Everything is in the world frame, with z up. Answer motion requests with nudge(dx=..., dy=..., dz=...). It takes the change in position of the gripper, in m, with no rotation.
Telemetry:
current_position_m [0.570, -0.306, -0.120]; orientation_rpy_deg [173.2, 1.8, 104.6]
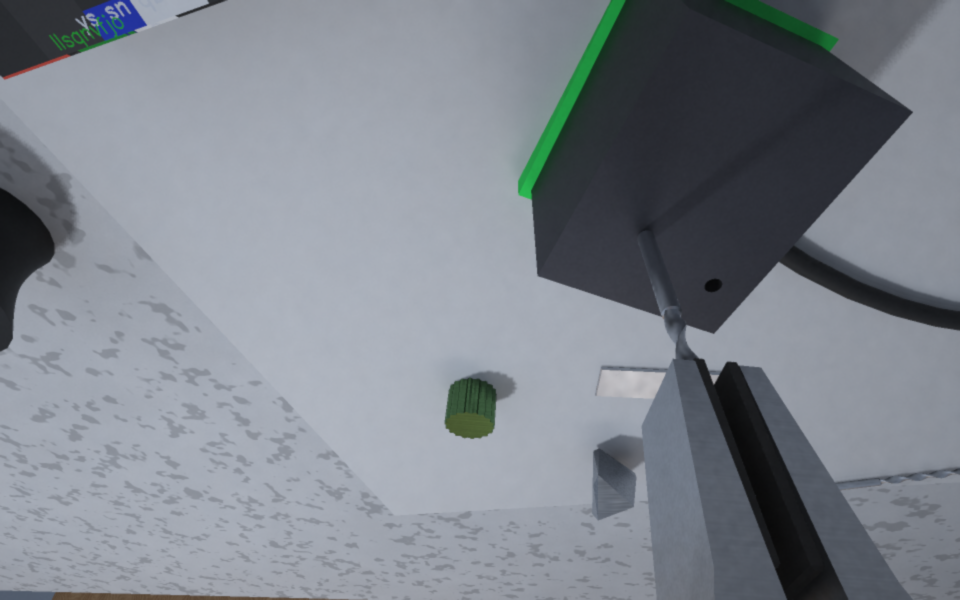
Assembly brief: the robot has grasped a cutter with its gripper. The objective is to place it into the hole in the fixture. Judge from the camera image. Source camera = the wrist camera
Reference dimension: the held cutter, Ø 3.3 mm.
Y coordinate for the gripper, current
-0.306
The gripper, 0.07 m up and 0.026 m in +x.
nudge(dx=0.026, dy=0.000, dz=0.070)
